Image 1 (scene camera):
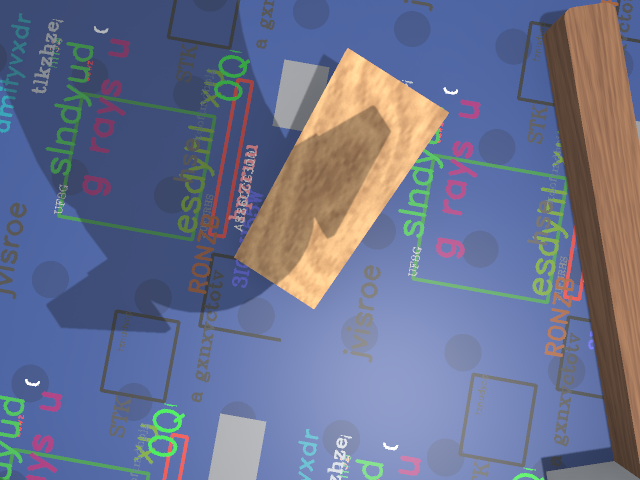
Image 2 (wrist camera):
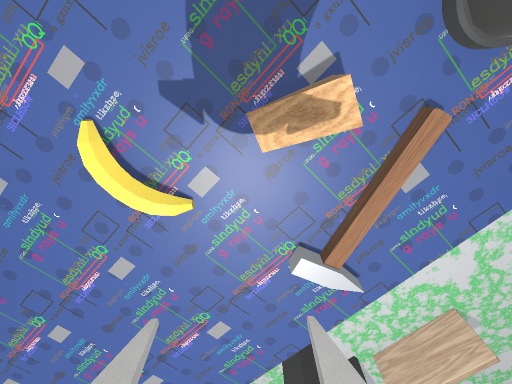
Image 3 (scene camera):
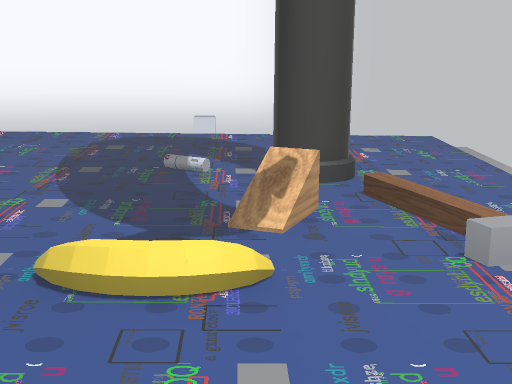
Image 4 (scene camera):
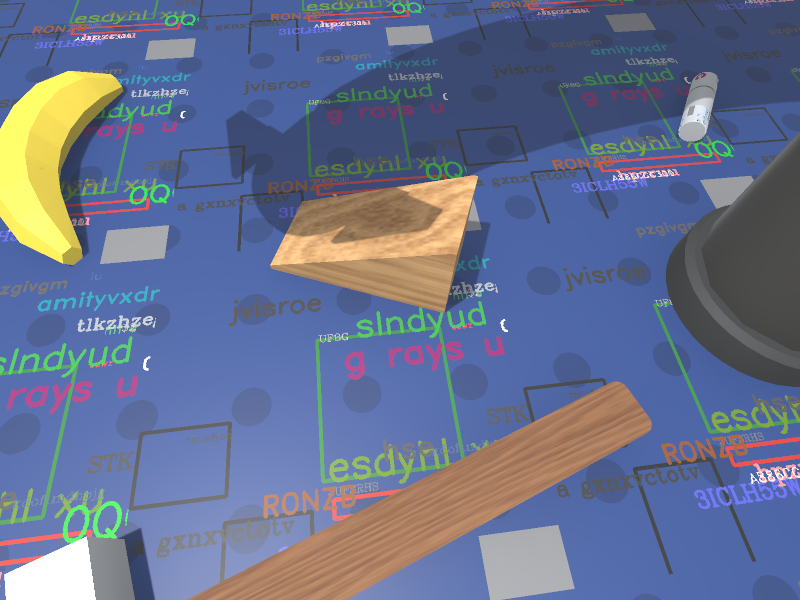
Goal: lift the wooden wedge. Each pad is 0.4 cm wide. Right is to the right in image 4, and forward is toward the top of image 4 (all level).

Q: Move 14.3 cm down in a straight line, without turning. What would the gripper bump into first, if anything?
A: Nothing
